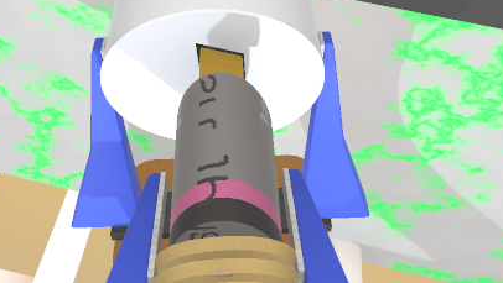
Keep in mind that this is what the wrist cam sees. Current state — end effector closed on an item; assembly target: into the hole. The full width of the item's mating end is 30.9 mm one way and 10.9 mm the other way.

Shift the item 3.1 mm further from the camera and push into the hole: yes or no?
Yes. It's already straight, so go ahead.

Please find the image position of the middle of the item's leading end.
[224, 79]

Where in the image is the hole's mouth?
[223, 78]

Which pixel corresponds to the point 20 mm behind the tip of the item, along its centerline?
[225, 145]

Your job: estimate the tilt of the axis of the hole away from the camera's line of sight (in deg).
55

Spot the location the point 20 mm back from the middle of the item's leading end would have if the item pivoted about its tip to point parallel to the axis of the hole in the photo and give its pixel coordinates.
[225, 145]

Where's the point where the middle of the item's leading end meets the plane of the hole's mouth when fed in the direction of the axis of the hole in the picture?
[224, 72]
